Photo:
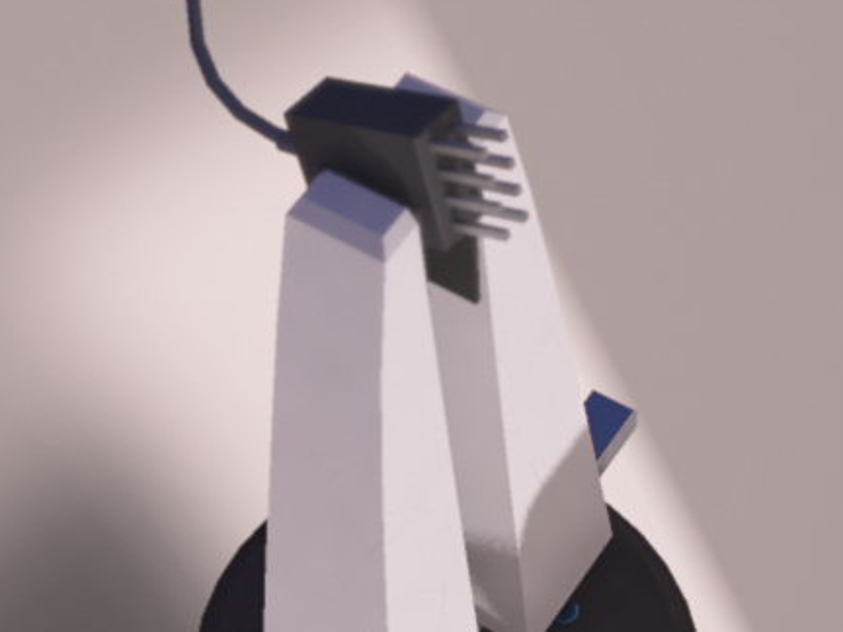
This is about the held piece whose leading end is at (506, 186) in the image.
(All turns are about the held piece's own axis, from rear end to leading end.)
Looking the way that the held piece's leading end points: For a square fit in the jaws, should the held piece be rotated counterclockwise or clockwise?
clockwise
